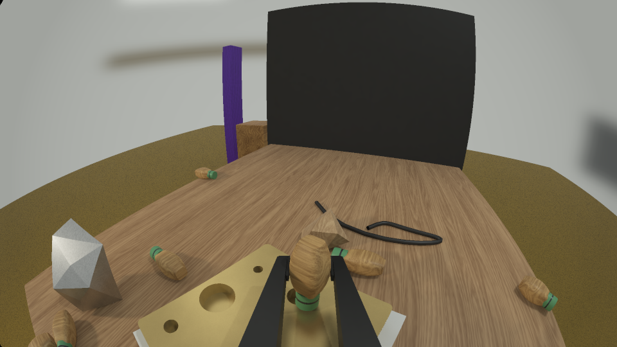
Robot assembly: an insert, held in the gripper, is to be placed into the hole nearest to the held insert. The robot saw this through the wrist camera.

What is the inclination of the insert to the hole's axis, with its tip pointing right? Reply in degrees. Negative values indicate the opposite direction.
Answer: -3
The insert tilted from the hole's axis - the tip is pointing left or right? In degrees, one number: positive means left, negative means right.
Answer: 3
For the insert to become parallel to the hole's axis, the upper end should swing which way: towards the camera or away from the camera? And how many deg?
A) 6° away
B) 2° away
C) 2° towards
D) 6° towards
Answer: D
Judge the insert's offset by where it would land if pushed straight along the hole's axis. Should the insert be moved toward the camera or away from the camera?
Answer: away from the camera
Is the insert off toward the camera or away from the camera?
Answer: toward the camera
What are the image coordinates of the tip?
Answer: (306, 303)
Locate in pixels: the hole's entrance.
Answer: (298, 295)
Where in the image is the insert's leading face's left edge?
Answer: (295, 302)
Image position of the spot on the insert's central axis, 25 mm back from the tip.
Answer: (309, 278)
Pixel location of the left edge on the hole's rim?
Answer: (286, 295)
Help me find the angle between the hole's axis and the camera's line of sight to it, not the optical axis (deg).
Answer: 37
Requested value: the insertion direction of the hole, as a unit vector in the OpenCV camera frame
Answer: [-0.02, 0.93, 0.36]
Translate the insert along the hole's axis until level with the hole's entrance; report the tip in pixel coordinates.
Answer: (306, 304)
